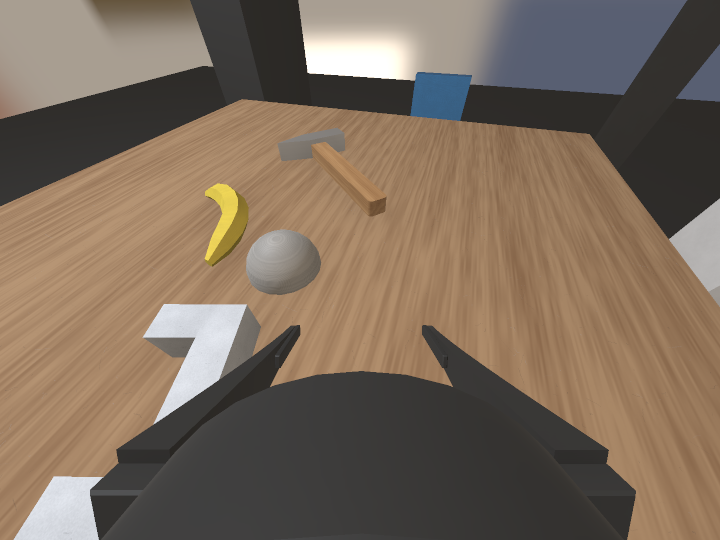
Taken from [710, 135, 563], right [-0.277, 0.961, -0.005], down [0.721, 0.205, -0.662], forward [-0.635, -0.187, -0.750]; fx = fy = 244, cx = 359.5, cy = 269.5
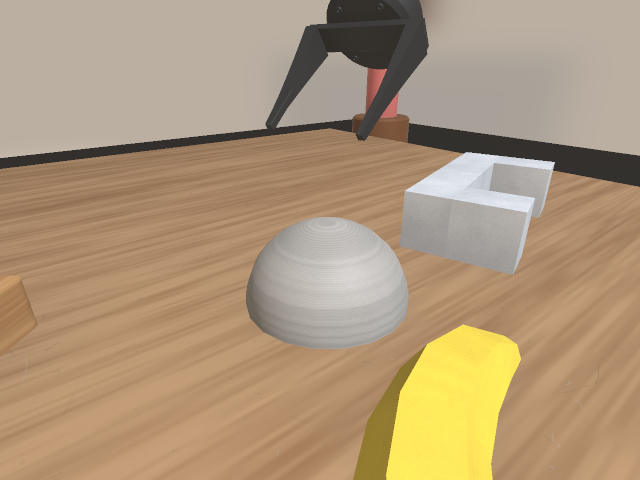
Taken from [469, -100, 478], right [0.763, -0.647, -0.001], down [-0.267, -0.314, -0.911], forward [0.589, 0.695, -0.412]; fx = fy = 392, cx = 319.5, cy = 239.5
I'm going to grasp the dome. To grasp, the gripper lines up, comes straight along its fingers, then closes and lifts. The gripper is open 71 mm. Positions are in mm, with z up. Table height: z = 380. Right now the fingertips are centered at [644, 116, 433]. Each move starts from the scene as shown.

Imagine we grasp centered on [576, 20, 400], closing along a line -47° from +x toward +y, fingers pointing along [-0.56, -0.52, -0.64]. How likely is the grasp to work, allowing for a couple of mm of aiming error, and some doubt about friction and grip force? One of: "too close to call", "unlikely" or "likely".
too close to call

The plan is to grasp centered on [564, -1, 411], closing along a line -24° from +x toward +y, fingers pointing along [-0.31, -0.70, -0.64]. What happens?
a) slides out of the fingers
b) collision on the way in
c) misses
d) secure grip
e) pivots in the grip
a

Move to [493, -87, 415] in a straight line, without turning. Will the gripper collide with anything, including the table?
No.

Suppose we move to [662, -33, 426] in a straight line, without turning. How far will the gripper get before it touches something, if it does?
All the way

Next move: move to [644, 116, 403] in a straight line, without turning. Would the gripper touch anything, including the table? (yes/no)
no
